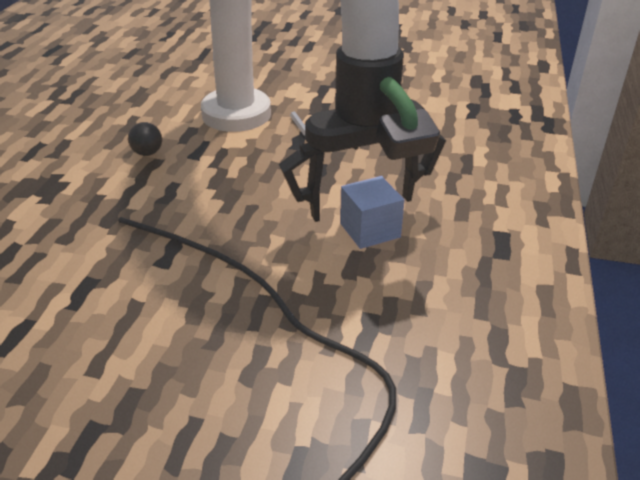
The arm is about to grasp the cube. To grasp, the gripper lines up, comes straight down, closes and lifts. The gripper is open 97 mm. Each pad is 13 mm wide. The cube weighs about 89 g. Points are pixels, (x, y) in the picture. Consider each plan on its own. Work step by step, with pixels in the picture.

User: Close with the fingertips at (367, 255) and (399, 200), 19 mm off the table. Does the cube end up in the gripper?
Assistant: Way in: clear.
The fingers overlap it by 27 mm from their tips.
They meet a corner or a slope.
That's too steep for friction to hold.
Answer: No

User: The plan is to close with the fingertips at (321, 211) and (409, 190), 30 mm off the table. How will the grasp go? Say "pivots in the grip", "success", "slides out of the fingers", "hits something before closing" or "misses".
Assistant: Way in: clear.
The fingers overlap it by 17 mm from their tips.
Width at the pads: 46 mm
Once gripped, the pads press on it head-on.
Weight: about 89 g
Center of mass: (371, 211), 11 mm horizontally from the middle of where it's gripped
The pads can hold that.
Answer: success
